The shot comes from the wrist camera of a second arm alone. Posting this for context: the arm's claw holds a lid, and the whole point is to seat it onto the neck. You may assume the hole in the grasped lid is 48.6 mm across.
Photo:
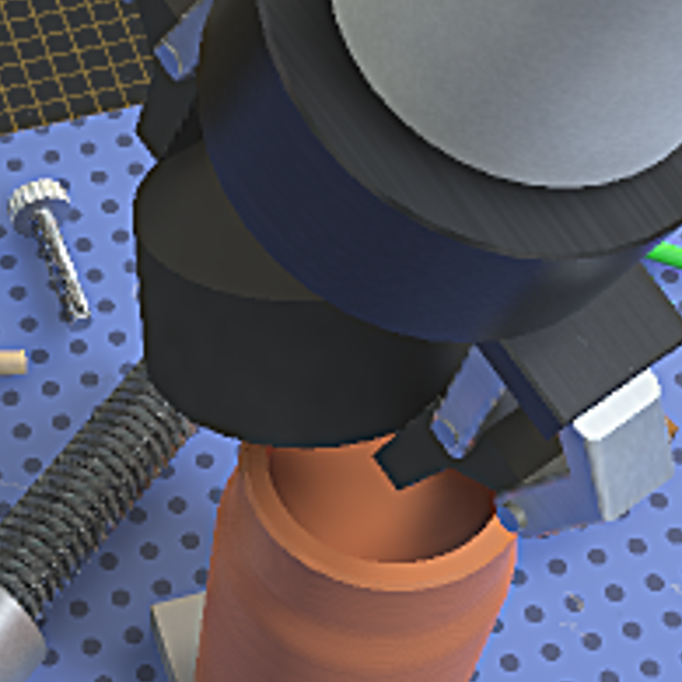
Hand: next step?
Tilt the lid's tail end 10° to the right and 17° toward the viewer, pivoting on its lower end. Shift the lid 16.3 mm to the right and 10.8 mm toward the viewer. Then push it straight on.
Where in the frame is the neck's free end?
(387, 457)
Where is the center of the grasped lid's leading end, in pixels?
(309, 344)
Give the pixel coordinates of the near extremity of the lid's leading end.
(272, 448)
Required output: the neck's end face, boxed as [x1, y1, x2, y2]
[246, 342, 529, 581]
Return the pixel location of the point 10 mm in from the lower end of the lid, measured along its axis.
(308, 293)
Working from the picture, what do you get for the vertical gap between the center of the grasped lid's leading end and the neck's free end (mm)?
10.8
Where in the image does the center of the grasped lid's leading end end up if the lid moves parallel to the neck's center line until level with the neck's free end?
(302, 382)
